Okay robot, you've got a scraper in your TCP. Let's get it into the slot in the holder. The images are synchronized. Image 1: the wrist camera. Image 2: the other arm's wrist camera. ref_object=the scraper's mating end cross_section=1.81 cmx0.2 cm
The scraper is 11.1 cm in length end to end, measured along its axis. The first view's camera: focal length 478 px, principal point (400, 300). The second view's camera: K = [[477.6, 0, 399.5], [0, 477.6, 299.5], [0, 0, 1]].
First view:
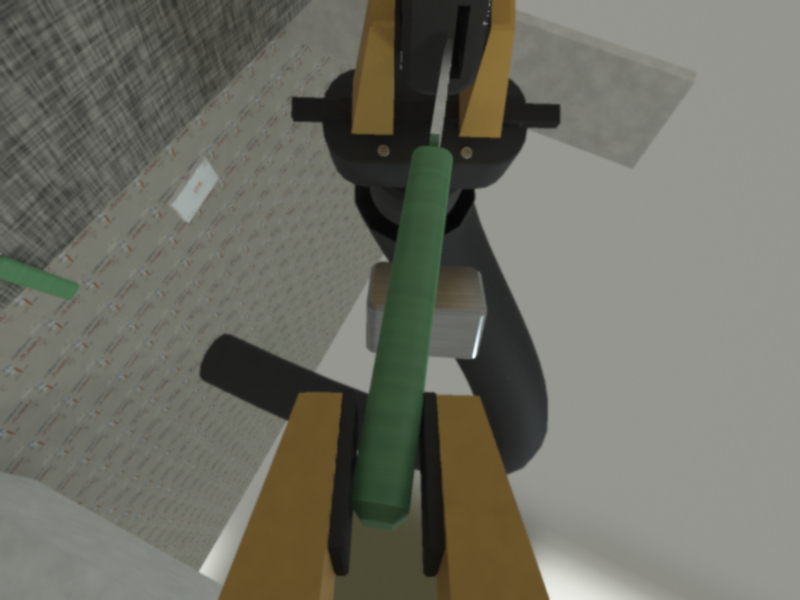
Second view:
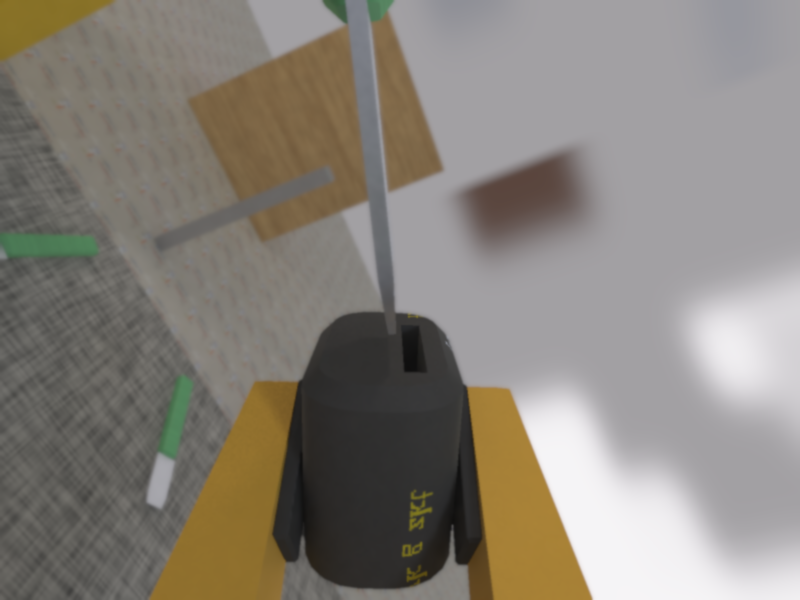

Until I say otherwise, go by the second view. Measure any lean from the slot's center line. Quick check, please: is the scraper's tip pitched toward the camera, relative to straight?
No
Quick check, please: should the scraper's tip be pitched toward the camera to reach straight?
Yes
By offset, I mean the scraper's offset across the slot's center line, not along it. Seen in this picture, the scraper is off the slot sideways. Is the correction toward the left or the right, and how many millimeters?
Toward the right, 3 mm
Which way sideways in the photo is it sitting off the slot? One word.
left
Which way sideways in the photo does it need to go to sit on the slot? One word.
right
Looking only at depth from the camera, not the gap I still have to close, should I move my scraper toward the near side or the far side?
Toward the far side.
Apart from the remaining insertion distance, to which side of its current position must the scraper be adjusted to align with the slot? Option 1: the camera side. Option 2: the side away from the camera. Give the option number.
2
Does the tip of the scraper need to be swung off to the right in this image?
No.
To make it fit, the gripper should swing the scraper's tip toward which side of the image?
Left
